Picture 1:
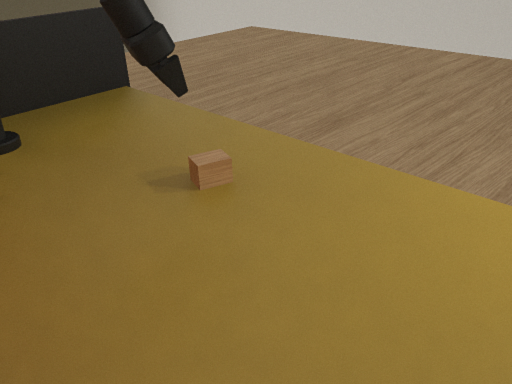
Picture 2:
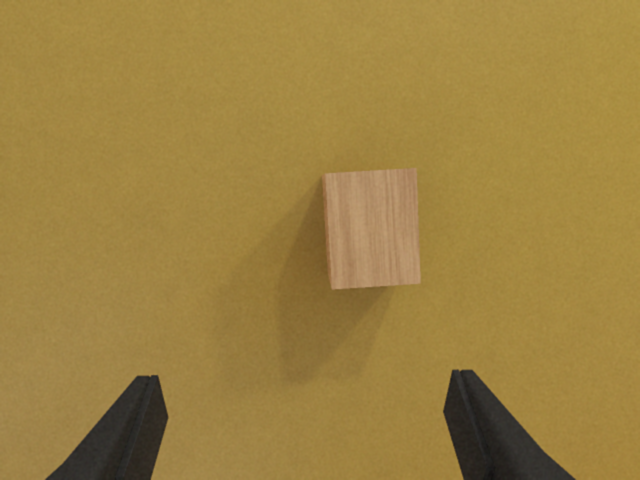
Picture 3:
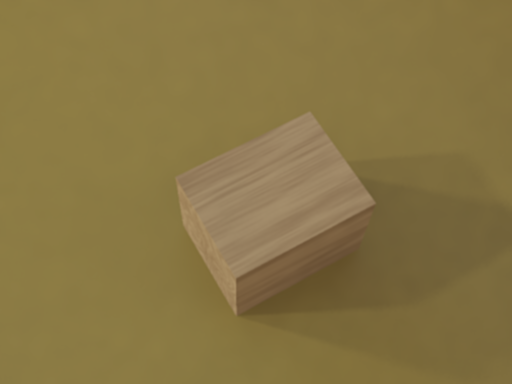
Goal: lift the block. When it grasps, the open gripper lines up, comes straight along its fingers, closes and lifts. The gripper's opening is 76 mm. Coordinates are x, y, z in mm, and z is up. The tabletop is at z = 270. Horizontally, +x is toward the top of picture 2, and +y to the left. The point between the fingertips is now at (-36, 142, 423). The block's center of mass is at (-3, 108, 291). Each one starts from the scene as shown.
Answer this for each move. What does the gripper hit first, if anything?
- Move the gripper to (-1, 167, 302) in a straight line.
The block
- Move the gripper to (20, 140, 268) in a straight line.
The block
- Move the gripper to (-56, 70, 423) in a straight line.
Nothing
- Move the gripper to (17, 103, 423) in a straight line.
Nothing
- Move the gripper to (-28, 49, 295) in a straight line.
The block
